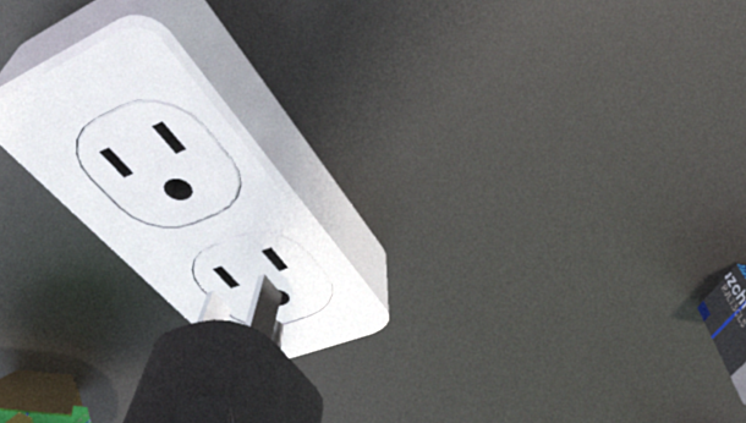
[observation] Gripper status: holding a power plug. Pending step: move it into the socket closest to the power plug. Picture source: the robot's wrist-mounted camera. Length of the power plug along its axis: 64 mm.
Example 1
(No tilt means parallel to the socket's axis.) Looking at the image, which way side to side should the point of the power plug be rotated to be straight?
Left
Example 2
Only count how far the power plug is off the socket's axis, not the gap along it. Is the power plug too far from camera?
No
